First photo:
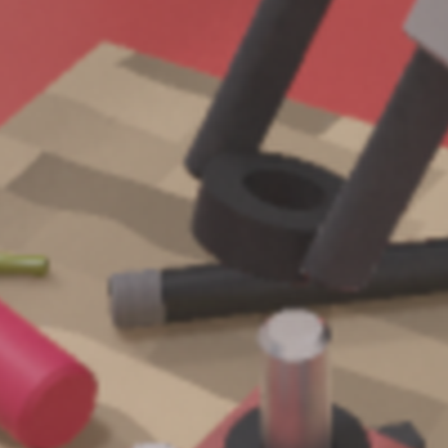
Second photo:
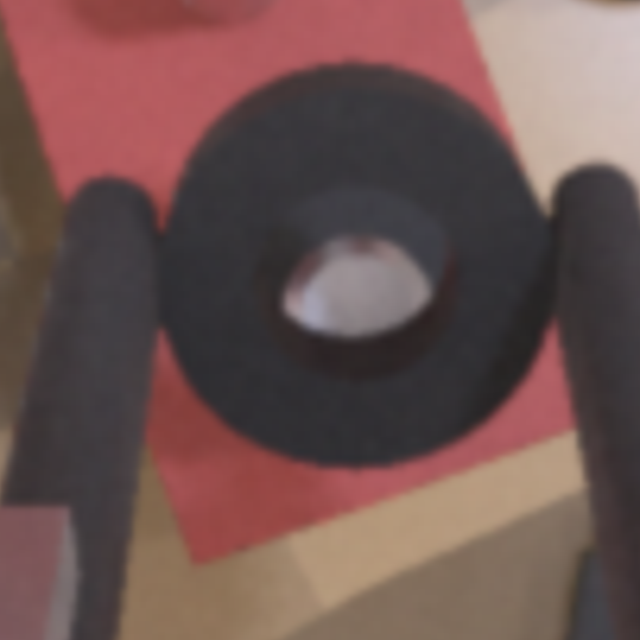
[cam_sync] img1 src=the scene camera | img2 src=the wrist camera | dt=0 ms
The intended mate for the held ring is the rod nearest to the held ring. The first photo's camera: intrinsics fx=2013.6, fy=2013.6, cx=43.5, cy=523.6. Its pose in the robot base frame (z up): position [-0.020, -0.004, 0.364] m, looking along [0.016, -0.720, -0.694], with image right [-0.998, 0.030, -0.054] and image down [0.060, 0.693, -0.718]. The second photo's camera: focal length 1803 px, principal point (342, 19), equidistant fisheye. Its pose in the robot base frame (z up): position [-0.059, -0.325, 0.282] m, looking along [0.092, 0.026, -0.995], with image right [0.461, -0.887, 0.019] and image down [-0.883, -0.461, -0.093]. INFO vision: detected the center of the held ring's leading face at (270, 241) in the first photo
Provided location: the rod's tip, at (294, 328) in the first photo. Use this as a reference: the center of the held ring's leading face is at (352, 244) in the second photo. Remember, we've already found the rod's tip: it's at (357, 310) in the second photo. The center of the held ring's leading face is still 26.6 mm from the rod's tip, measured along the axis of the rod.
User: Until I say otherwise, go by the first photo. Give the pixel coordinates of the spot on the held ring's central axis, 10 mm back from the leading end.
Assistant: (282, 197)
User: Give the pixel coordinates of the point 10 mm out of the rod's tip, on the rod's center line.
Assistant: (294, 292)
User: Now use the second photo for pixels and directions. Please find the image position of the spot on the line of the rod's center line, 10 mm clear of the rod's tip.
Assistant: (357, 309)
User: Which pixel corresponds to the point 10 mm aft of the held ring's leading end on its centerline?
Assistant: (356, 279)
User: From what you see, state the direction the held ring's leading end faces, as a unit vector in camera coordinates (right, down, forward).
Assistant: [-0.03, -0.17, 0.99]
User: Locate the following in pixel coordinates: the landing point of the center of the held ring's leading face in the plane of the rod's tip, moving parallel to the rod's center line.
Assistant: (353, 255)
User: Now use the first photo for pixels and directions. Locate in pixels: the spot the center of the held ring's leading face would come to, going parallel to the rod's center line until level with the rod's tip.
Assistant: (273, 340)
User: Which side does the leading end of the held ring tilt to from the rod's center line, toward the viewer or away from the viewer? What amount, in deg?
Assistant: toward, 12.6 deg
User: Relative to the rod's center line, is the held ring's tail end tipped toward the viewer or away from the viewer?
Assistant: away
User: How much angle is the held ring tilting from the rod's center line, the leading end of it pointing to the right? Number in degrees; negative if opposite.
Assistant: -14.8
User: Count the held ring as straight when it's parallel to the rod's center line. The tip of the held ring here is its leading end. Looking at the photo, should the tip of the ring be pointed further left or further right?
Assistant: It should be pointed further right.
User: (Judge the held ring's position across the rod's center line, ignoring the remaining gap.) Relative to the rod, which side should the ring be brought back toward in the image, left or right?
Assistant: Right
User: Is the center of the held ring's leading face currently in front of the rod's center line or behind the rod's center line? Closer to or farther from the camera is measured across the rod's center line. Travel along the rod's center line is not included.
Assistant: in front
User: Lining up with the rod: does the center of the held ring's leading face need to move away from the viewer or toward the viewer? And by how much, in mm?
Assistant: away, 3 mm
